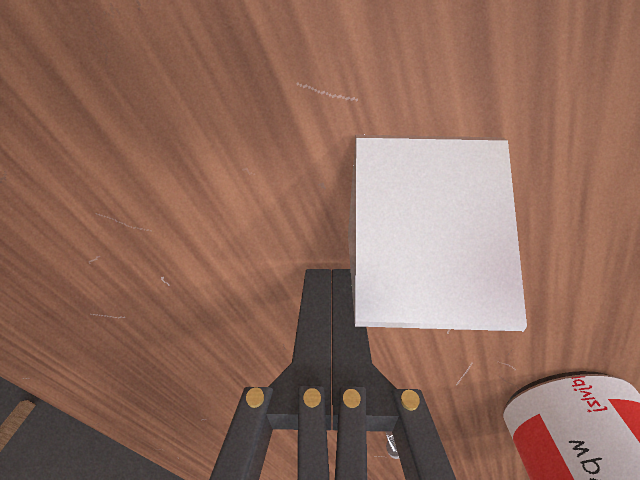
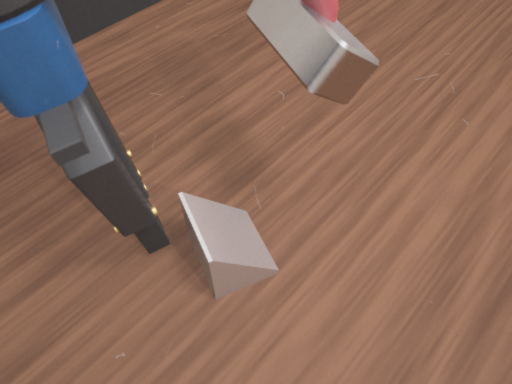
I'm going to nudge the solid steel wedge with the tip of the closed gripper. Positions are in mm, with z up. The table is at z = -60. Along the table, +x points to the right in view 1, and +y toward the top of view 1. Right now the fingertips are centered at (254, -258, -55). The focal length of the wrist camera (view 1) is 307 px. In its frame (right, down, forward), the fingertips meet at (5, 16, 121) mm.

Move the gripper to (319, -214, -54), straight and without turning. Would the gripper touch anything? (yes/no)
yes
